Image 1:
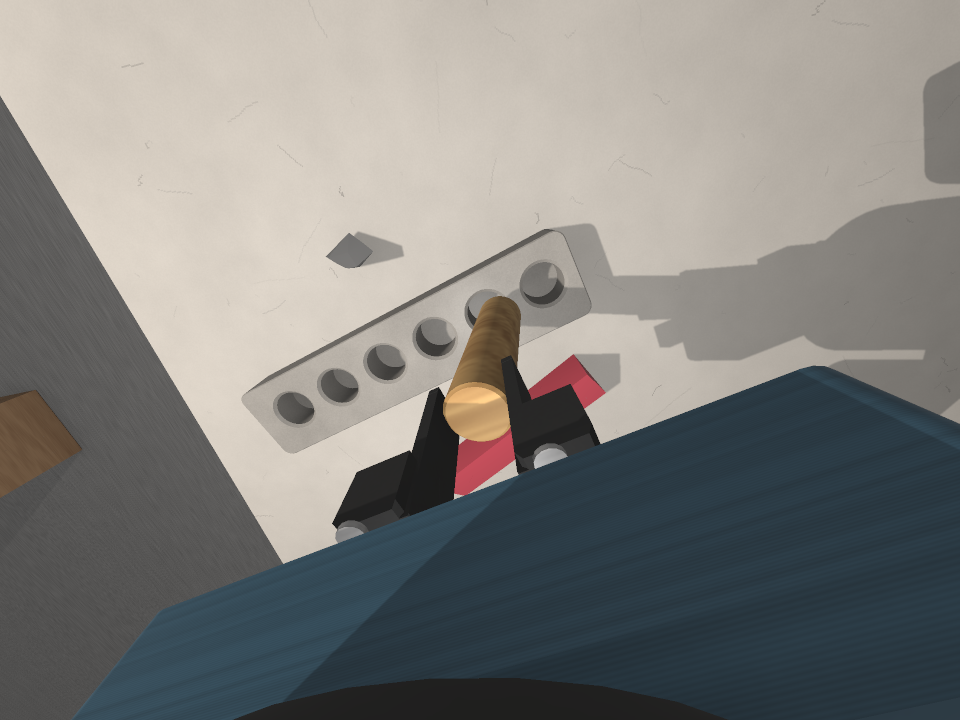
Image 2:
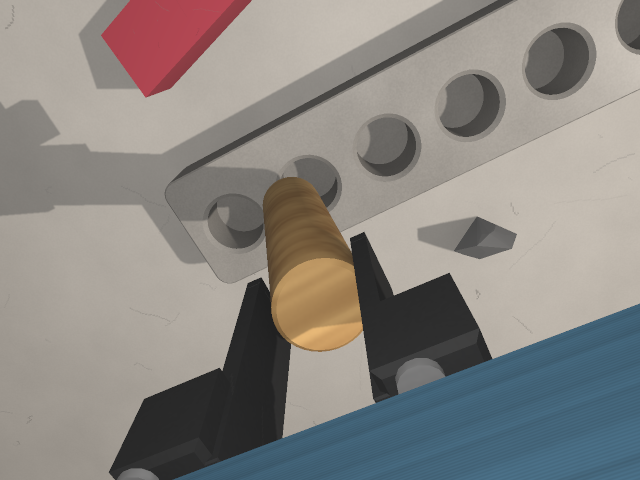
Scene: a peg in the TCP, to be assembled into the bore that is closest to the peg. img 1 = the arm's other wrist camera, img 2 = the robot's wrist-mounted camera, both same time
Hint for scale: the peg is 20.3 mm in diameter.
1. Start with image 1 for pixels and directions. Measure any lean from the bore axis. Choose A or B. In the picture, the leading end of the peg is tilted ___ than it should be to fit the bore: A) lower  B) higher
B

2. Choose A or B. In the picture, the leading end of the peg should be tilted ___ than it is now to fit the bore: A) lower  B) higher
A

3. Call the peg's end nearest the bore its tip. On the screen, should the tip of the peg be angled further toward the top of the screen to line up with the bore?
No

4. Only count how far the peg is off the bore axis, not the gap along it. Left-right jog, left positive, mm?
5.8 mm

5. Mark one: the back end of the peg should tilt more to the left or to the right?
right

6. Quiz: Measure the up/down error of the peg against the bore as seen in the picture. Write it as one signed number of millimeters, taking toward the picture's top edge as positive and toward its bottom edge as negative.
+2.1 mm

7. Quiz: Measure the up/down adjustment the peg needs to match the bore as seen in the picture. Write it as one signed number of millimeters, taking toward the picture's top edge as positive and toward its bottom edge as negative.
-2.1 mm

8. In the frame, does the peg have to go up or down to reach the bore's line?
It has to go down in the frame.
